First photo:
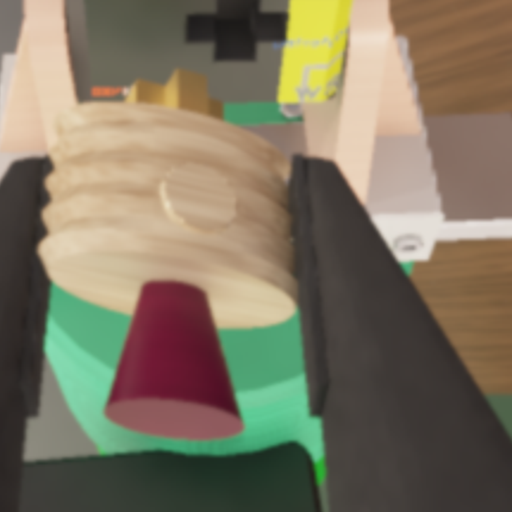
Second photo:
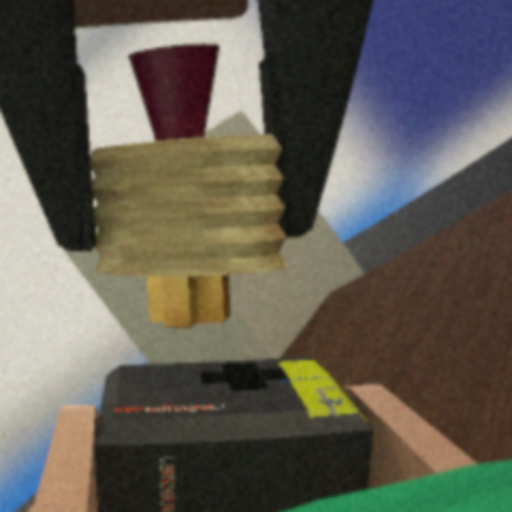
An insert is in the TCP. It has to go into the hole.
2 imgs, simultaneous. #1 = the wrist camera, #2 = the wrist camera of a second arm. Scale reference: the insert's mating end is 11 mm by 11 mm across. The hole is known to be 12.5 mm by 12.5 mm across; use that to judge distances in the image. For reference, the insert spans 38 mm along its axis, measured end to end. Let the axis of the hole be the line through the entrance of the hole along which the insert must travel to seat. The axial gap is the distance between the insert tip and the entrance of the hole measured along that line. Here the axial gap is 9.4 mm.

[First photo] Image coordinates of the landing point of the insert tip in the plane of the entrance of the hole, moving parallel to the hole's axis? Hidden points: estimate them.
(172, 39)
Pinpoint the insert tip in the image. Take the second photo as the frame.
(190, 319)
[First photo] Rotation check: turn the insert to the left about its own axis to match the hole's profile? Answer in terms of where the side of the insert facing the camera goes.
yes
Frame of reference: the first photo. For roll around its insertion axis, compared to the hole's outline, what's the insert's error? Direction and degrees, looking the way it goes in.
Clockwise 22°
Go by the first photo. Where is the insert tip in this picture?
(174, 98)
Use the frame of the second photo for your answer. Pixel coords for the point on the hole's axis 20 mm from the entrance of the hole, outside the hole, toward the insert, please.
(243, 242)
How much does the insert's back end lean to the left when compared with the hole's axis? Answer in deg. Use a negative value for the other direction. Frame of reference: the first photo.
1
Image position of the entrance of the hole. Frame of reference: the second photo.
(243, 375)
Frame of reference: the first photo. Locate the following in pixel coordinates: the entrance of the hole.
(237, 28)
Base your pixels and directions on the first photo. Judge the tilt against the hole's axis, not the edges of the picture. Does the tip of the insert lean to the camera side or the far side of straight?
It leans to the far side, by 2°.
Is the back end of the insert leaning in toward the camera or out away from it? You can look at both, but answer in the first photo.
toward
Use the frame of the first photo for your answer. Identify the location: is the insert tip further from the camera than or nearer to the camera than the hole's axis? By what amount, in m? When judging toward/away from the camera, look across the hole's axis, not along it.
further, 0.0013 m
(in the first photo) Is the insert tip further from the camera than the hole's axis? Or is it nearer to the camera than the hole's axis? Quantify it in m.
further, 0.0013 m
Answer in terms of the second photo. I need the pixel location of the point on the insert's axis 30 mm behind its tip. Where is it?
(177, 107)
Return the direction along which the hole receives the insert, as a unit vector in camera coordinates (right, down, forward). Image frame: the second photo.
[0.04, 1.00, 0.08]
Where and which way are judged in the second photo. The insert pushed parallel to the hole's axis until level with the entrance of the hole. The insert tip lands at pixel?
(190, 382)
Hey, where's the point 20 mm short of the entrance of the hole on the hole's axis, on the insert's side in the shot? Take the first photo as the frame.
(250, 163)
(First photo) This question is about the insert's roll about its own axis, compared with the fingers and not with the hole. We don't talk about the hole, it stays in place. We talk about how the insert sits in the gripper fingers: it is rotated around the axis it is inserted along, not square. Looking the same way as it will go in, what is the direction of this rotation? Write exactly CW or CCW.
CW
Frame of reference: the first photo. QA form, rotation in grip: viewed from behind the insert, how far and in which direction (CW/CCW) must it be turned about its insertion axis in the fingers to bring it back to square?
22° CCW
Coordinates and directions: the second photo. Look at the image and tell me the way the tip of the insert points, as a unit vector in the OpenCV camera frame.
[0.07, 1.00, 0.05]
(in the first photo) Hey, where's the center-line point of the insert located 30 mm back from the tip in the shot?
(174, 337)
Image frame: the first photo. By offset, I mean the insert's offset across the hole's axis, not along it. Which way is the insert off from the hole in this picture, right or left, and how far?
Left, 8.1 mm
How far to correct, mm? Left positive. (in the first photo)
-8.1 mm
